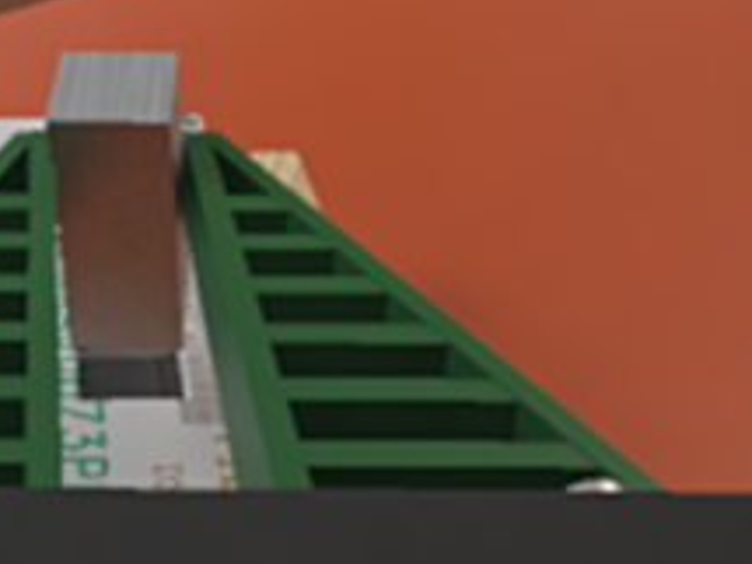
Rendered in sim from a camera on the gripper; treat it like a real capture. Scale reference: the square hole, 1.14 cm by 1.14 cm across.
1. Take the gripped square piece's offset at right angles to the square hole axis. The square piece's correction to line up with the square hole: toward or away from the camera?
Away
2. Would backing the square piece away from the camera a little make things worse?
No
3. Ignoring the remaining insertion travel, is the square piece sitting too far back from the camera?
No.
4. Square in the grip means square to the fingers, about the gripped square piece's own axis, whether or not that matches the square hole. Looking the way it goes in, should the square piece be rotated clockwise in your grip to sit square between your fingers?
No
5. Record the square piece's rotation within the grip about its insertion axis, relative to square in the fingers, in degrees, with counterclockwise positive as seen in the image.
-9°
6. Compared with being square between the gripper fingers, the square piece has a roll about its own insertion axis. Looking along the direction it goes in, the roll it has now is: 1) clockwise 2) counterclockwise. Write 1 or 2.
1
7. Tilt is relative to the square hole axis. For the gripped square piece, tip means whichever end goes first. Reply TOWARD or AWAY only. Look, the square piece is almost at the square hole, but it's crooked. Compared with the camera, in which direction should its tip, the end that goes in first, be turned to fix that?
TOWARD
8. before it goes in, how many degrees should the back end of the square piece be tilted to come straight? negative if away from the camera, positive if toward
-11°
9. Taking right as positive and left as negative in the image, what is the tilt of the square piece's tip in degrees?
3°
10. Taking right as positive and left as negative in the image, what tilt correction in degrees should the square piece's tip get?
-3°
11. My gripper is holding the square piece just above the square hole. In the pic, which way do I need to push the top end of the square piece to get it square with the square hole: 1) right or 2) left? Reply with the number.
1
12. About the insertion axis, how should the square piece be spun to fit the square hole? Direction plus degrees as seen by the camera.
CCW 9°
